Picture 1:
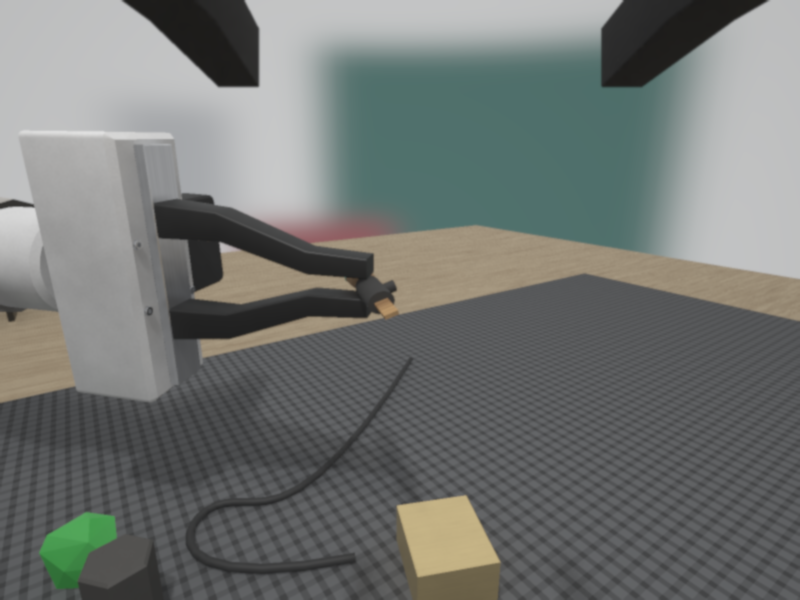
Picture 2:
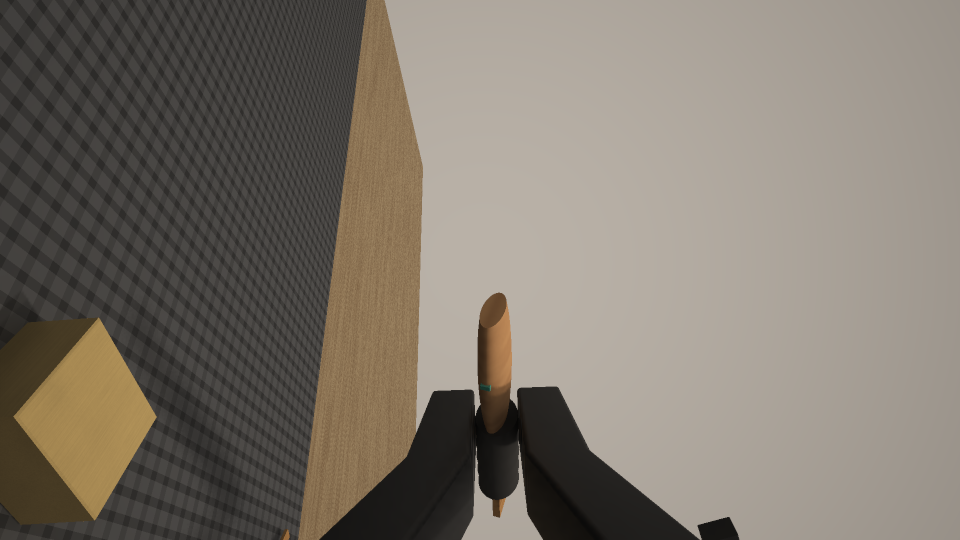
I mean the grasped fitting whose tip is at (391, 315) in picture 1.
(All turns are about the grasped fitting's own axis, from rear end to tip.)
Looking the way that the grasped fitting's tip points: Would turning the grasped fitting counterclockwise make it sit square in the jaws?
yes

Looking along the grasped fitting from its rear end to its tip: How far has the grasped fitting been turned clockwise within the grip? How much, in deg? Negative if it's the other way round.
18

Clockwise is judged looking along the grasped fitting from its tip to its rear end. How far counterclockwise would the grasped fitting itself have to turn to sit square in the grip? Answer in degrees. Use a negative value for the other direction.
-18

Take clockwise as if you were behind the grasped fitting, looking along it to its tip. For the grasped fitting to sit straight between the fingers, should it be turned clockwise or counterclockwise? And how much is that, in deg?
counterclockwise, 18°
